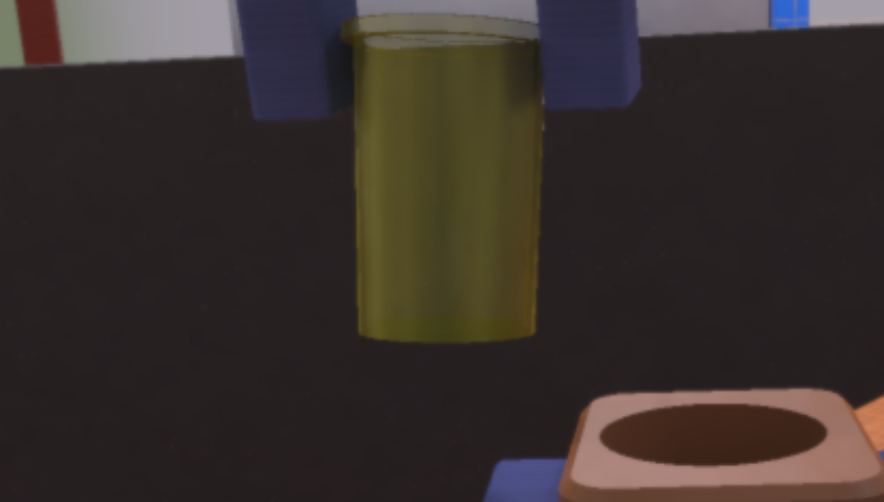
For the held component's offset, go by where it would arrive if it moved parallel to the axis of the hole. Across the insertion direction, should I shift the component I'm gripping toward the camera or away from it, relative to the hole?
I should shift it toward the camera.
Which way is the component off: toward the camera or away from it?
Away from the camera, 6.9 mm.
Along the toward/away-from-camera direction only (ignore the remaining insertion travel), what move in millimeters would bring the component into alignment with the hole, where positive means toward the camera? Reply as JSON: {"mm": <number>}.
{"mm": 6.9}
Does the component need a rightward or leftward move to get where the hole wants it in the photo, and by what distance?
Rightward, 32.7 mm
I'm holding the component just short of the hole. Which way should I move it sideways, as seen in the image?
Right.
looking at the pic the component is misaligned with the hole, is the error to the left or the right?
to the left
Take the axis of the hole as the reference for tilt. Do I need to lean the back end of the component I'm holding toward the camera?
Yes.
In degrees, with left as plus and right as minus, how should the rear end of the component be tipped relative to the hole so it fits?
+3°
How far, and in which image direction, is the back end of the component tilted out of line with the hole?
3° to the right
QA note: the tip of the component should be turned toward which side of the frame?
Right
